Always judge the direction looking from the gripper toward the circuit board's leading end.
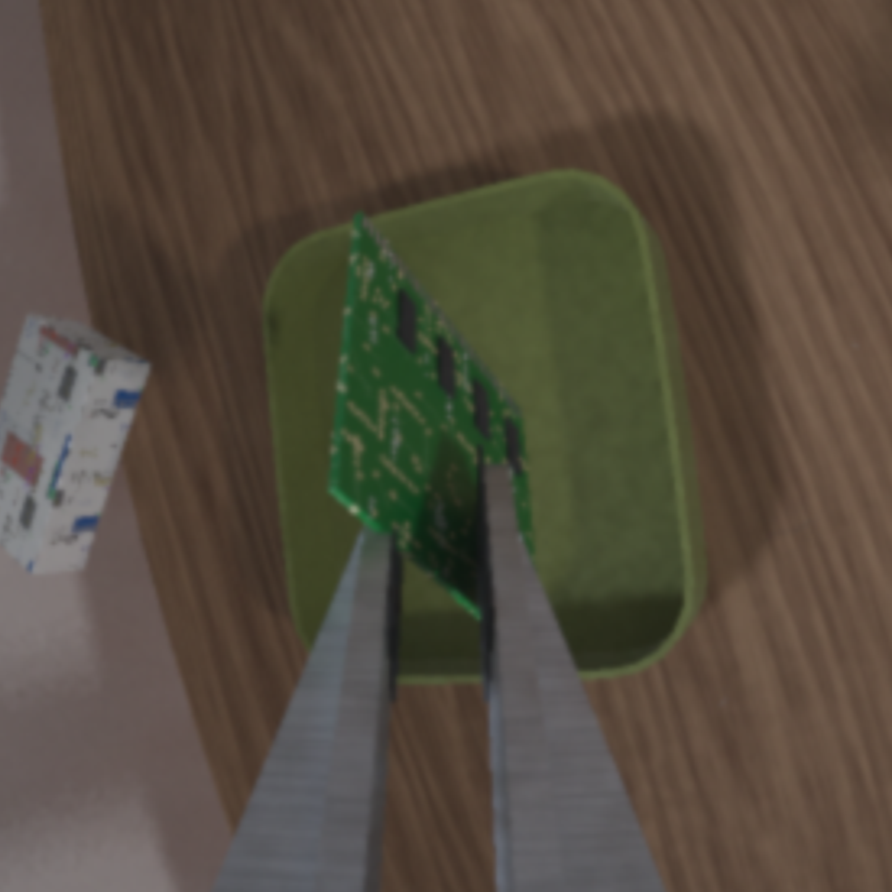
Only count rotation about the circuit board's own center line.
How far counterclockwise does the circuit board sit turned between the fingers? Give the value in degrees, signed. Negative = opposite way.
30
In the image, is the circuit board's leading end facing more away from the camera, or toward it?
Away
